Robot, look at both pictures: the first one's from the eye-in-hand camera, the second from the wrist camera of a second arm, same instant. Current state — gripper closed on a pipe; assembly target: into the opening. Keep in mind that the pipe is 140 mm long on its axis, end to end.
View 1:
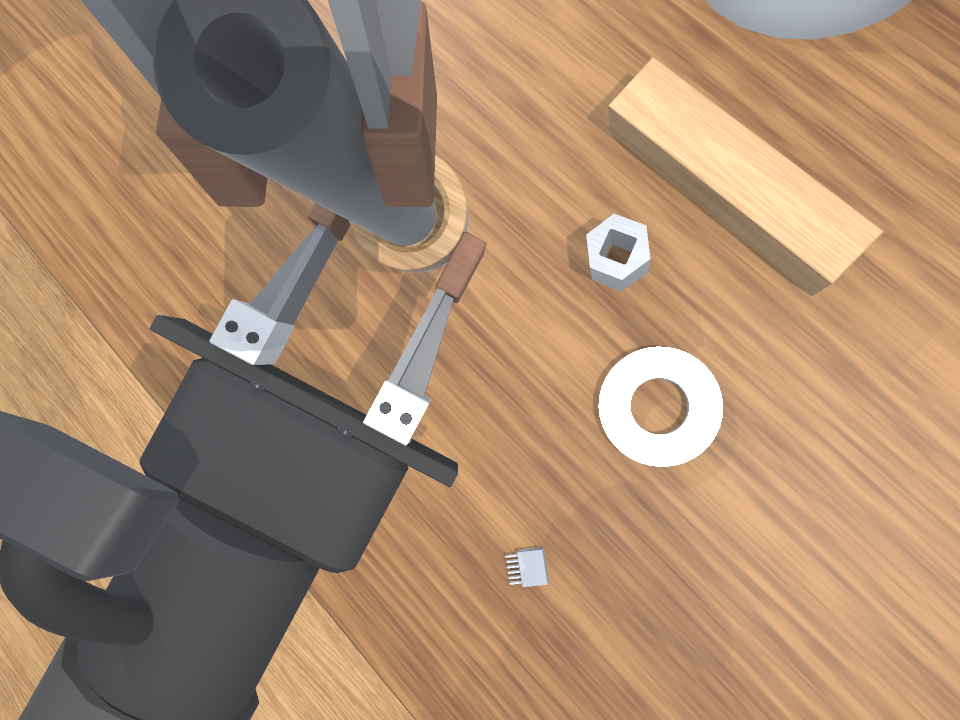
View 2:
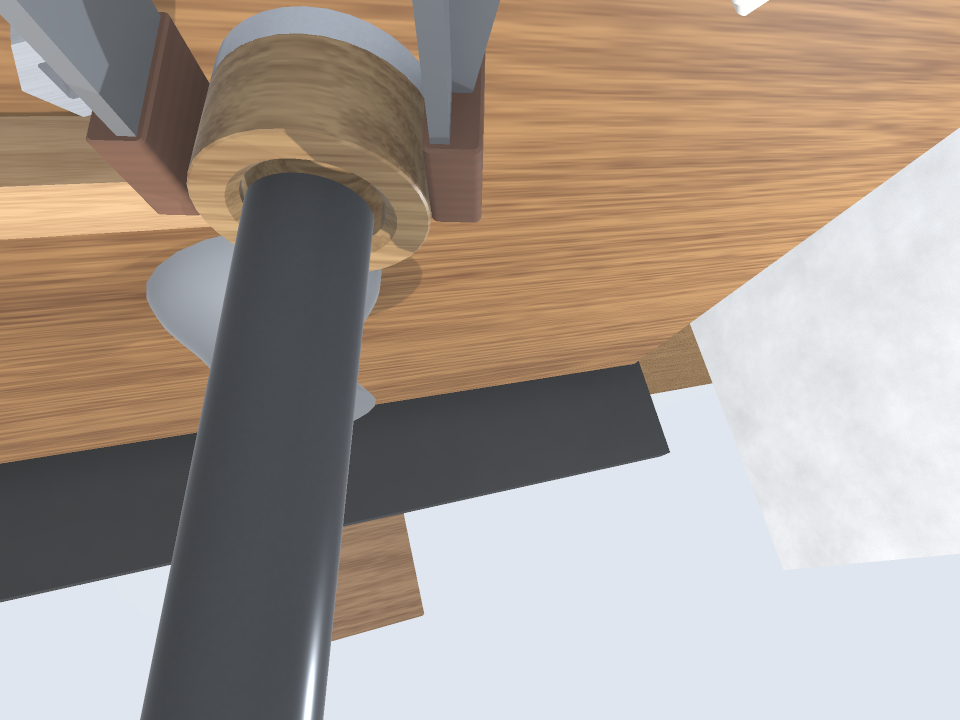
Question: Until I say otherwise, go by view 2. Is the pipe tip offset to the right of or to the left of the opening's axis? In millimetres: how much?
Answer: left, 1 mm
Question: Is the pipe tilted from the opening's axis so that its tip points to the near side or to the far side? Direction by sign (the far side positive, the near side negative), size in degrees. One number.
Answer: 0
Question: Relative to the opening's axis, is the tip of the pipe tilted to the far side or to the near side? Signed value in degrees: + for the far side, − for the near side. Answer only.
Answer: 0
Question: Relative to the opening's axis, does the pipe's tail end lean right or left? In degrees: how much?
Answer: 0 deg
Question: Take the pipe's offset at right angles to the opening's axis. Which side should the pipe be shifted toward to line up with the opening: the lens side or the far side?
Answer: the far side
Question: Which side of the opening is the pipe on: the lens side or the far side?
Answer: the lens side
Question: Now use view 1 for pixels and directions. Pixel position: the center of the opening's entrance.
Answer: [407, 209]
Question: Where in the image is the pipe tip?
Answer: [404, 213]
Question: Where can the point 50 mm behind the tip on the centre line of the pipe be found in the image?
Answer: [377, 188]
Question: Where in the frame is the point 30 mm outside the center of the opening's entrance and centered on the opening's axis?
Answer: [393, 195]
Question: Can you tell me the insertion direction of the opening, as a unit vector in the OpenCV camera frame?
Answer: [0.02, -0.10, 0.99]
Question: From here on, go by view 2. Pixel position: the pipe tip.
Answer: [310, 213]
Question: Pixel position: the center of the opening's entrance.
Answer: [313, 215]
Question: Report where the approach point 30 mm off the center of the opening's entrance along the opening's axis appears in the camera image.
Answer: [289, 374]
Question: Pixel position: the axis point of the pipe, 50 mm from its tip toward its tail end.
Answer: [266, 506]
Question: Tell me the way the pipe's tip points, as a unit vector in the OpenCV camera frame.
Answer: [0.02, -0.92, 0.38]
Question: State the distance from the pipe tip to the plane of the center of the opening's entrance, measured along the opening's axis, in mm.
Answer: 1 mm
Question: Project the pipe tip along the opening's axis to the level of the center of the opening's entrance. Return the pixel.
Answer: [311, 209]
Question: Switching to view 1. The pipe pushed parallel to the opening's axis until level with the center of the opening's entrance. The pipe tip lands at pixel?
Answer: [404, 213]
